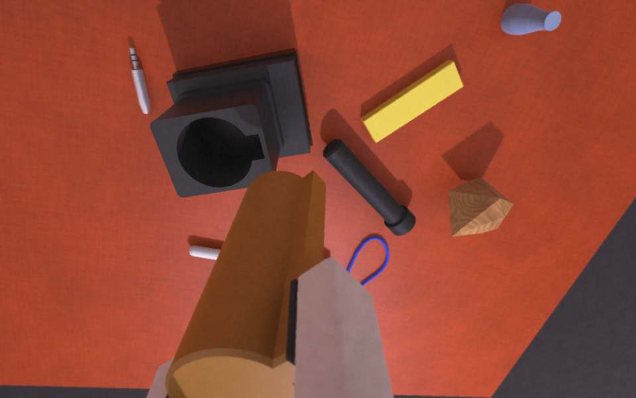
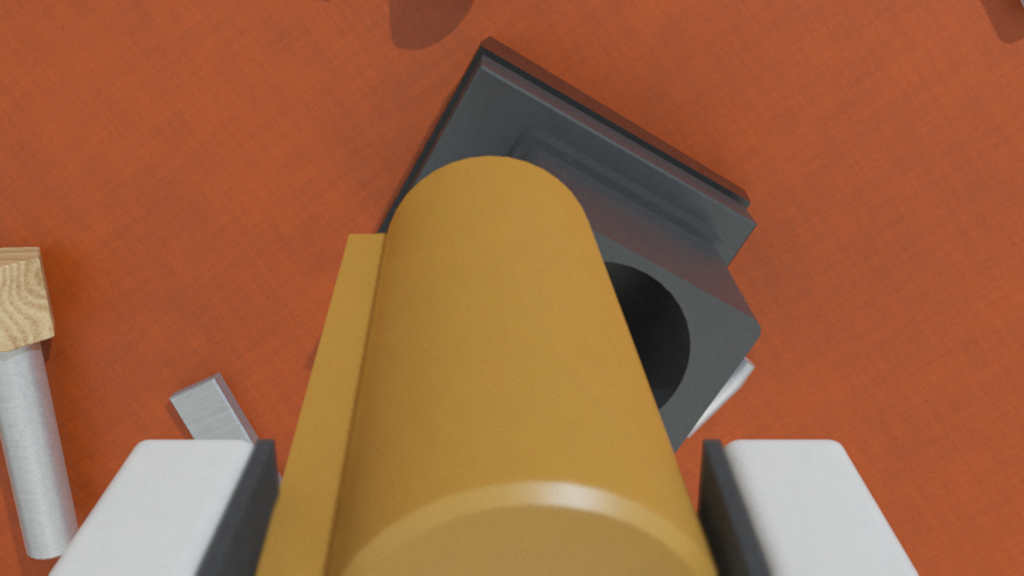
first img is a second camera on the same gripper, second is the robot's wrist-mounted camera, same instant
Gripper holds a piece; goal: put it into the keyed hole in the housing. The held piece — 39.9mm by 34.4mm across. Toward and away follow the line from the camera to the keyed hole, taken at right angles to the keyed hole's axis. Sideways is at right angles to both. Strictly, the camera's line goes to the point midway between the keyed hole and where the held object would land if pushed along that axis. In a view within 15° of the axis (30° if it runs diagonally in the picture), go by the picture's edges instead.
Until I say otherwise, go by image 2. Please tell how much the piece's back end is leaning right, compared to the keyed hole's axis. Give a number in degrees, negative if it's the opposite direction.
3

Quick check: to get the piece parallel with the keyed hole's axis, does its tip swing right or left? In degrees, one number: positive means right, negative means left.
3

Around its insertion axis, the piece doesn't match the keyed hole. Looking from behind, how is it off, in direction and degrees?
Counter-clockwise by 30°

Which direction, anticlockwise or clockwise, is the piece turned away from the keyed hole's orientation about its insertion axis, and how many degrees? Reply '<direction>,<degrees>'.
anticlockwise,30

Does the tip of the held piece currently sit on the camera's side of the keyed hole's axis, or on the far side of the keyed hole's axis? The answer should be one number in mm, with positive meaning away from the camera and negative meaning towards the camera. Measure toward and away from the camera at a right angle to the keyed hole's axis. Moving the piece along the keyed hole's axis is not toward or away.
-33.9

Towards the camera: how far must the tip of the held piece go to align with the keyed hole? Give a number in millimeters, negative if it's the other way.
-33.9

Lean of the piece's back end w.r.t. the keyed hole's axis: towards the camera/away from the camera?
away

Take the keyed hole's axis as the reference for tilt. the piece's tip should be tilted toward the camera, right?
no
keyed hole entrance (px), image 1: (214, 154)
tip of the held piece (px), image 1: (281, 203)
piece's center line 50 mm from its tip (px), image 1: (263, 277)
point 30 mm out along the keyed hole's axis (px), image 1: (199, 179)
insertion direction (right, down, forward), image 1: [-0.02, -0.50, 0.87]
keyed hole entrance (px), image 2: (595, 350)
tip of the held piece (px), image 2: (489, 254)
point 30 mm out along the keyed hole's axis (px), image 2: (608, 421)
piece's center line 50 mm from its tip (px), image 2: (503, 405)
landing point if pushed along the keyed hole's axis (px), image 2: (492, 200)
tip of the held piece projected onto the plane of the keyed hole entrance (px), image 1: (285, 173)
